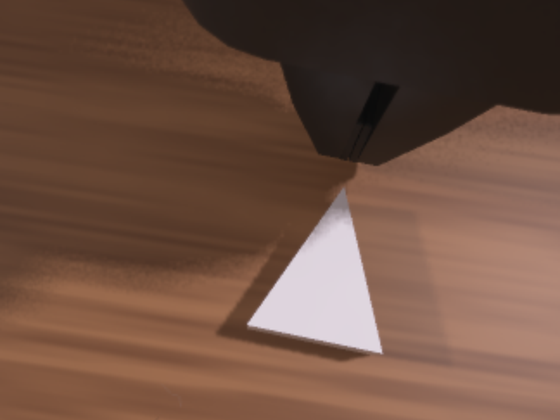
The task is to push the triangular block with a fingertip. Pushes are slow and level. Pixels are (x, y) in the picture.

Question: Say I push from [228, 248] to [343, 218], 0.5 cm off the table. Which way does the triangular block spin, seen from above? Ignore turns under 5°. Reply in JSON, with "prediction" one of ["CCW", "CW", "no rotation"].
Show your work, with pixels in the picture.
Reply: In the picture, it goes mostly right.
The center of mass is at [321, 290].
The push's line passes above the center of mass.
Pushing right, above the center of mass, turns it clockwise.
Answer: {"prediction": "CW"}
